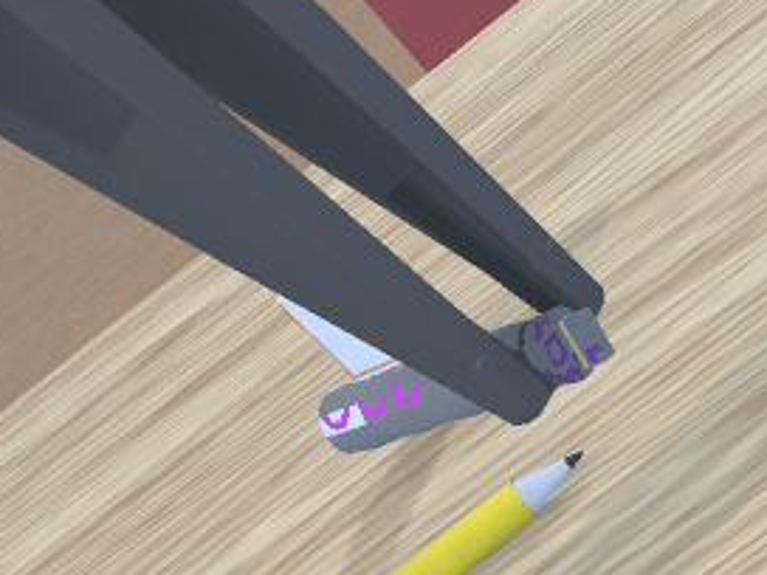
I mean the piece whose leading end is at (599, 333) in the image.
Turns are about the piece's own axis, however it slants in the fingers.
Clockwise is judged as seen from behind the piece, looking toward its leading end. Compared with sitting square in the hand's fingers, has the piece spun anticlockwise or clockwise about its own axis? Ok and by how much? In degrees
Anticlockwise, 17°

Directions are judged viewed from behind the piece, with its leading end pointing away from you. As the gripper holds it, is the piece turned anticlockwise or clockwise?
Anticlockwise

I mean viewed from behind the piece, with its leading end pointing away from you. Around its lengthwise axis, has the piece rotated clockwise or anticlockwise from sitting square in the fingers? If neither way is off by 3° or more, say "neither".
Anticlockwise

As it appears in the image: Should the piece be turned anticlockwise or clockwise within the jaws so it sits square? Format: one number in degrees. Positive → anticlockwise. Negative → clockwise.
17
